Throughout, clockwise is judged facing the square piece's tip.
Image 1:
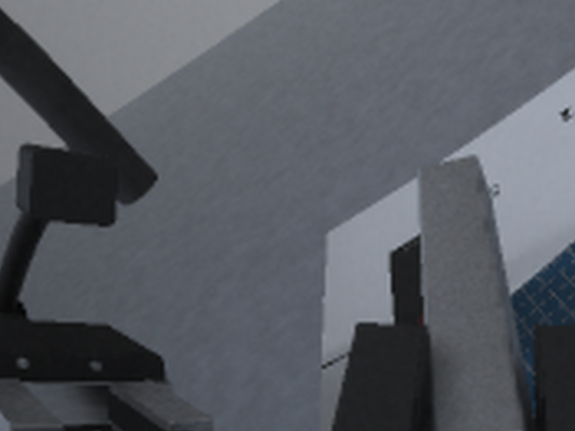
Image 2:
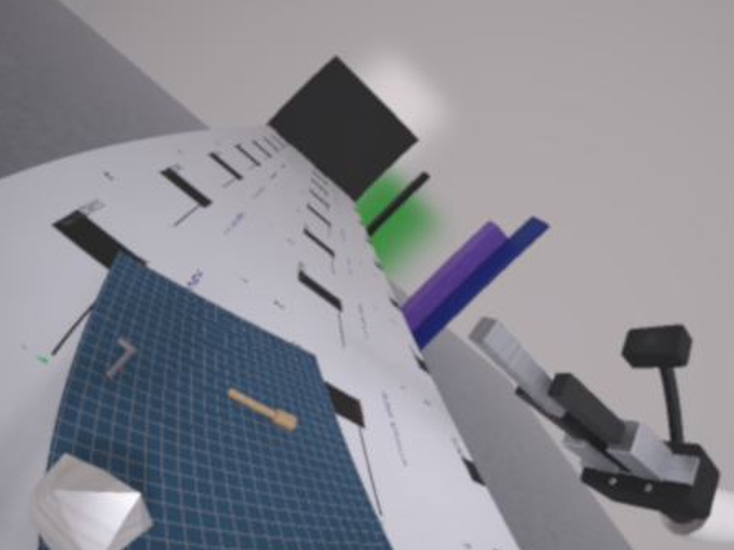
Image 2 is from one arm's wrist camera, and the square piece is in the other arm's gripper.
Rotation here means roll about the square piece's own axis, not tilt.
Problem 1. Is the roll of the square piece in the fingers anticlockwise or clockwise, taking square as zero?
clockwise
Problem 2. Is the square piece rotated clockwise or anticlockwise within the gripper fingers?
clockwise
